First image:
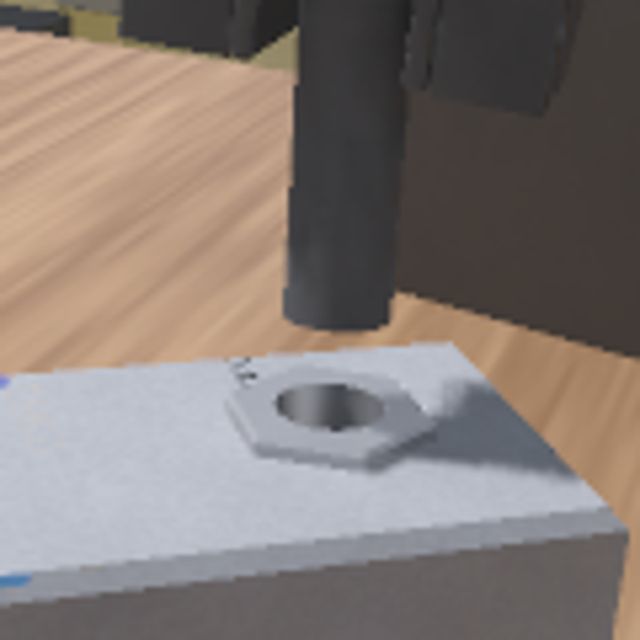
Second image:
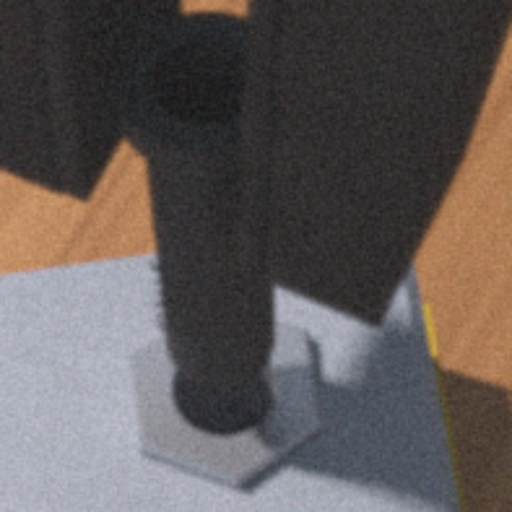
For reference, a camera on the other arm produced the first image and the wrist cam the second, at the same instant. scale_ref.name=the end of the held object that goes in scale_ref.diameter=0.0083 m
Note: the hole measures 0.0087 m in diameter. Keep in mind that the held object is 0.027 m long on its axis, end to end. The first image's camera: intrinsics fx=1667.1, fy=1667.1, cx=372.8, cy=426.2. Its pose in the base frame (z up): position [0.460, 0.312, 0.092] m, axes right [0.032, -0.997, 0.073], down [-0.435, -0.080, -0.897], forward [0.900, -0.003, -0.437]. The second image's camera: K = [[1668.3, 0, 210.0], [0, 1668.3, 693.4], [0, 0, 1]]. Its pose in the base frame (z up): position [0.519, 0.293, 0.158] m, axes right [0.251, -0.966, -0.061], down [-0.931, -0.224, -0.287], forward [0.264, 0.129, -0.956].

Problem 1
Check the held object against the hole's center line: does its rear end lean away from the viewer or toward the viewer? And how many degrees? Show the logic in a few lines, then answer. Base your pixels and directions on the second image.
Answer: If it were straight, the held object would be seen about 29° from end-on
It's seen about 35° from end-on
Its rear end leans 35 - 29 = 6° away from the viewer, so its lower end points toward the viewer
Answer: Away, 6 degrees
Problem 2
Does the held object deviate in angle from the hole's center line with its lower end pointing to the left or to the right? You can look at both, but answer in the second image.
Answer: Left
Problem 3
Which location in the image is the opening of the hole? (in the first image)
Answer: [330, 406]
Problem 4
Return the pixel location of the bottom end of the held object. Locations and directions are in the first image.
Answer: [337, 316]
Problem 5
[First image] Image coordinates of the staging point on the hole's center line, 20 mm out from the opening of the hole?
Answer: [347, 158]
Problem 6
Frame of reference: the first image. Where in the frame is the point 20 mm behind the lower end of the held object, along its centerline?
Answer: [354, 50]
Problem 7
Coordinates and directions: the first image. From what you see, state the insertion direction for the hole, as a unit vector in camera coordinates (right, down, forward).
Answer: [-0.07, 0.90, 0.44]
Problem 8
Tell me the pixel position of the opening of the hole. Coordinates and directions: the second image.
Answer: [224, 387]
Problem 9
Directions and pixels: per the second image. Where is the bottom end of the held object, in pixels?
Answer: [220, 340]
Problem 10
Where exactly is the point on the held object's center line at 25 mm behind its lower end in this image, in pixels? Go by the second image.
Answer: [206, 108]
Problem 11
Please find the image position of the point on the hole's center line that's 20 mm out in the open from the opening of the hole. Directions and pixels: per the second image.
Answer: [209, 252]
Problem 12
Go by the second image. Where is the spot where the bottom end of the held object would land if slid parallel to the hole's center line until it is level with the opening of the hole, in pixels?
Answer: [225, 386]
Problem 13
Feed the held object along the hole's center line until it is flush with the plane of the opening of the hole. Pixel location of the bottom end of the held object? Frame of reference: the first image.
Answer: [331, 405]
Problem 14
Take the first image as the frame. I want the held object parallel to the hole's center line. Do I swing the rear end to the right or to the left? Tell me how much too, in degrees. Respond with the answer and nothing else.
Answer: 0 degrees
